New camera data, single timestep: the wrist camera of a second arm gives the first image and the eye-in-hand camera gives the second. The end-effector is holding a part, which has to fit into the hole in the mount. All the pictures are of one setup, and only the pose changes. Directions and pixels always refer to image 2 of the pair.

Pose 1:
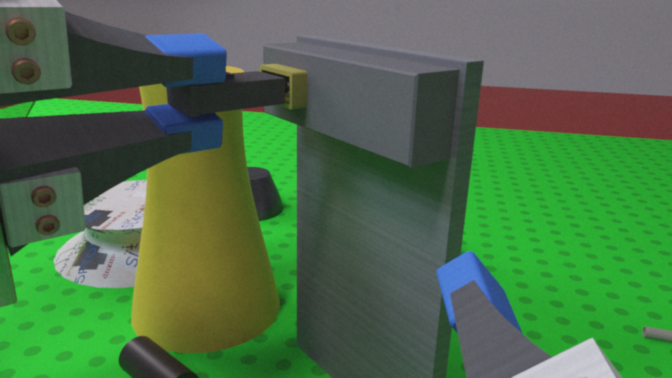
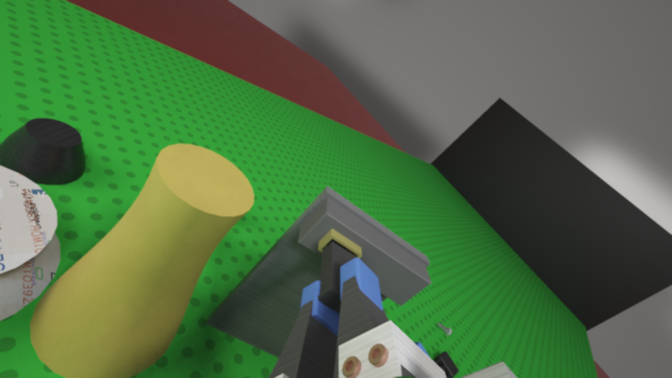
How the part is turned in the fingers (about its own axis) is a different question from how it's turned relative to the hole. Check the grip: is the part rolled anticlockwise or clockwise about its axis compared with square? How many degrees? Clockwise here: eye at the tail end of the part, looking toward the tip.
13 degrees anticlockwise

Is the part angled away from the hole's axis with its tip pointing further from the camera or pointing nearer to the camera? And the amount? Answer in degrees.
0 degrees

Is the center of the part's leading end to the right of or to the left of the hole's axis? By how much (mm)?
0.0 mm

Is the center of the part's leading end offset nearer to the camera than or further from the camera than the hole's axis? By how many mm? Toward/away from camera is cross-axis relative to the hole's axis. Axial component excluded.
0.0 mm
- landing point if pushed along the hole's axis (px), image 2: (340, 252)
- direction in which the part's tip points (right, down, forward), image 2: [0.00, -0.48, 0.88]
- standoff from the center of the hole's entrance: 1.2 mm

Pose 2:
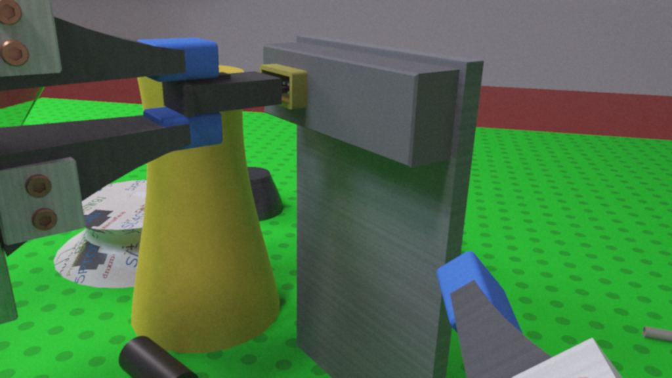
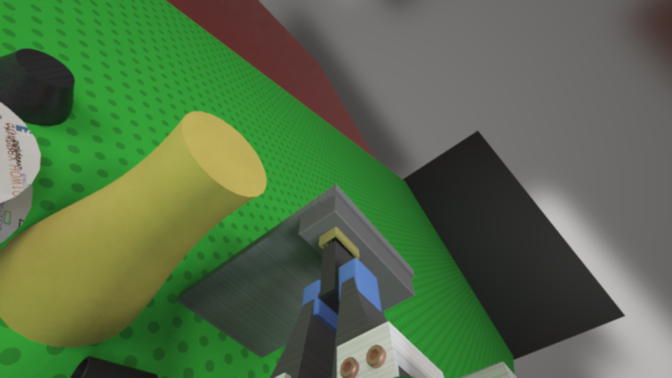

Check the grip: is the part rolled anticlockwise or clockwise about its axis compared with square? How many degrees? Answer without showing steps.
0 degrees

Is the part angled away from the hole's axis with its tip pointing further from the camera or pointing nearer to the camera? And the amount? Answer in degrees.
0 degrees

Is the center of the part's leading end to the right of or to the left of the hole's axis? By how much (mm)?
0.0 mm

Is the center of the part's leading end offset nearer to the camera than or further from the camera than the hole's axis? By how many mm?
0.0 mm
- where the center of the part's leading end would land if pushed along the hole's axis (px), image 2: (339, 251)
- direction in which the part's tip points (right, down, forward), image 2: [0.00, -0.48, 0.88]
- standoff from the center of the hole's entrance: 2.3 mm

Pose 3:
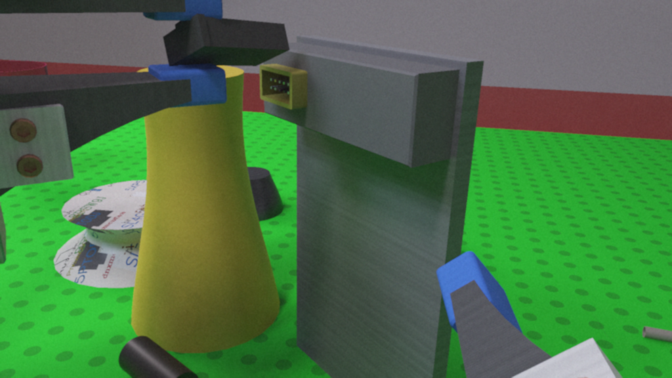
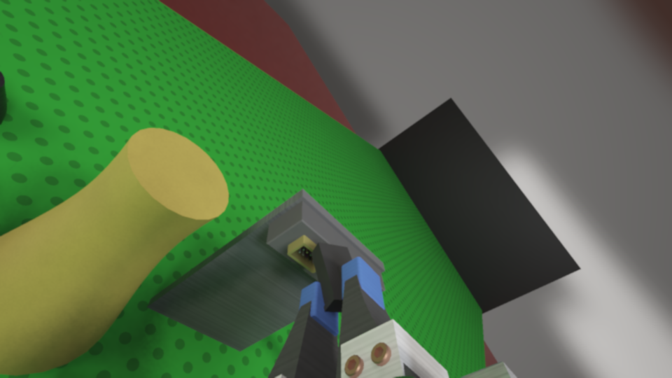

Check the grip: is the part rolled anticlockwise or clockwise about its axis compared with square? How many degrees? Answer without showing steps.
23 degrees anticlockwise

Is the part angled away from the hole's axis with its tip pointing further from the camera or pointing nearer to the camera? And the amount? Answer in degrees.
5 degrees nearer

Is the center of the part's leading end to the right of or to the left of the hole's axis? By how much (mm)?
9.8 mm right

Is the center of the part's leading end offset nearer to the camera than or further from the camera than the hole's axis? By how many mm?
7.1 mm nearer
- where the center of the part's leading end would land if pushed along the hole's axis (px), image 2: (329, 247)
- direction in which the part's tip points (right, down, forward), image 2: [-0.26, -0.62, 0.74]
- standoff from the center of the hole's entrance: 1.7 mm

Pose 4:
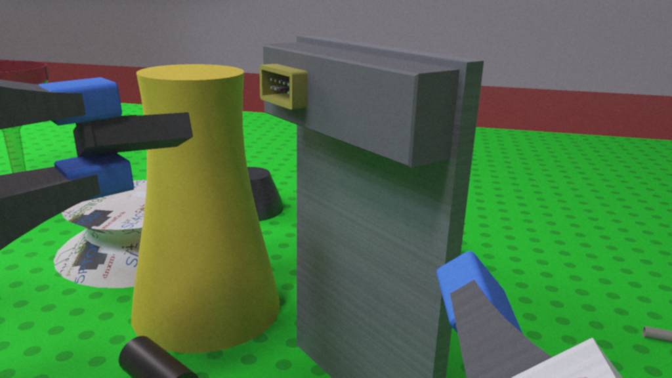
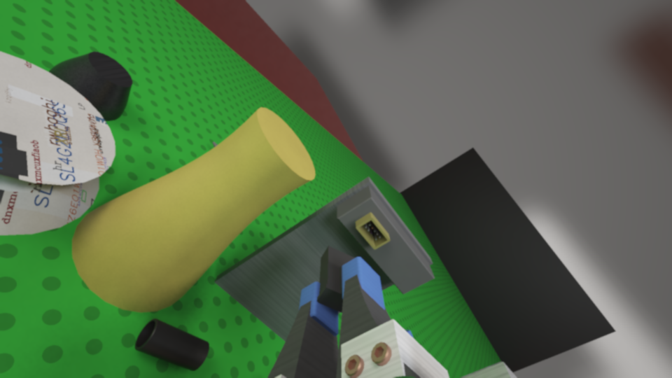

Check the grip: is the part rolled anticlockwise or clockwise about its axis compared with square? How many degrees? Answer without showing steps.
23 degrees anticlockwise

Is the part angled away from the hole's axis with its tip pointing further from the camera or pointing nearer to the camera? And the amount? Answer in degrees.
3 degrees further

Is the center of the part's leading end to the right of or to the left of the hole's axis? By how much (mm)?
18.4 mm left

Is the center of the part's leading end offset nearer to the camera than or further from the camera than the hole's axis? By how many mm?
5.4 mm nearer
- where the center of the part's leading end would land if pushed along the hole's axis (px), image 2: (338, 229)
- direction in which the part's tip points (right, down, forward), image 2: [-0.01, -0.39, 0.92]
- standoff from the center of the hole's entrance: 24.5 mm
